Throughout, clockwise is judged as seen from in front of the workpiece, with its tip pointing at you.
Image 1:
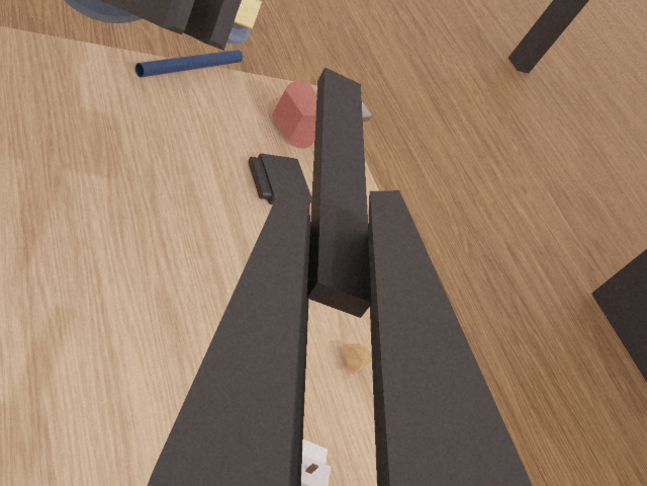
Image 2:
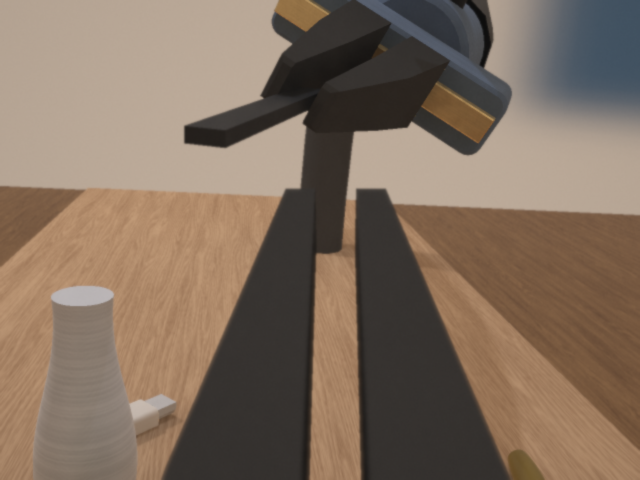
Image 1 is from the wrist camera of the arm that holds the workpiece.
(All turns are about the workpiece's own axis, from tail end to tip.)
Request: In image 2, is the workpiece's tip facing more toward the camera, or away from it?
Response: toward
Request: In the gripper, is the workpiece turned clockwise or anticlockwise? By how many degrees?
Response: 27° anticlockwise
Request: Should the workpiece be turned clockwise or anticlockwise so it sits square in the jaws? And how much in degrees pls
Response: 27° clockwise
